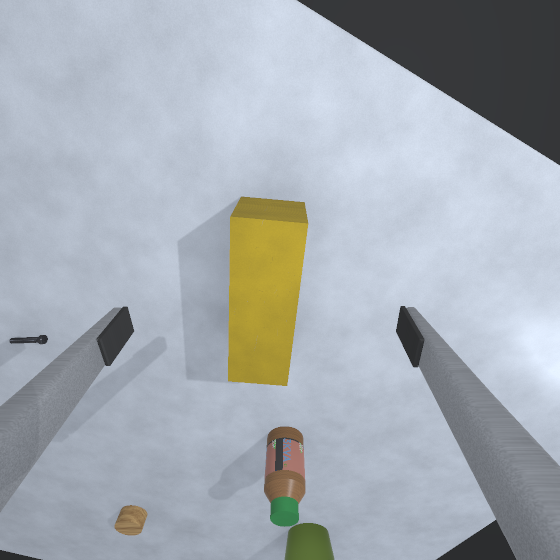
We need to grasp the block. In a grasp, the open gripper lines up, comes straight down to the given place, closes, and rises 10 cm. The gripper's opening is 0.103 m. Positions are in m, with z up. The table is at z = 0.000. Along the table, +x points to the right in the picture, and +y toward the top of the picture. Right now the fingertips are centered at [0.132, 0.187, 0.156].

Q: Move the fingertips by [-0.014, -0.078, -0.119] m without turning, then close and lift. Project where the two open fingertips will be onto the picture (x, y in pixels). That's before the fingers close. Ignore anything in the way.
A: [196, 315] and [321, 315]

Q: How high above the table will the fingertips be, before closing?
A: 0.037 m

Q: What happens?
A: It's held firmly, and lifts cleanly.
